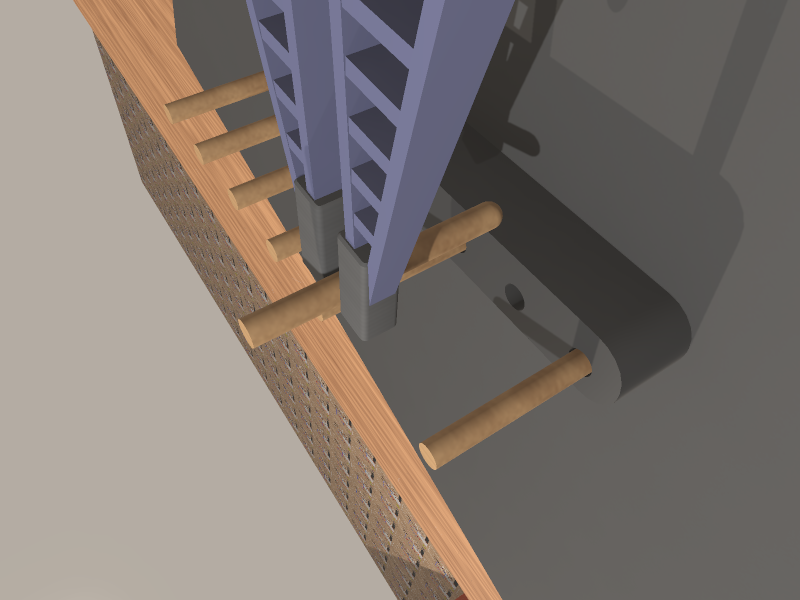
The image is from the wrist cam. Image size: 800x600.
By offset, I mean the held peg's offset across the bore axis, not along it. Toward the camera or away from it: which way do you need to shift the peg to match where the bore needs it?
Away
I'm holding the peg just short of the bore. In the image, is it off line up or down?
up
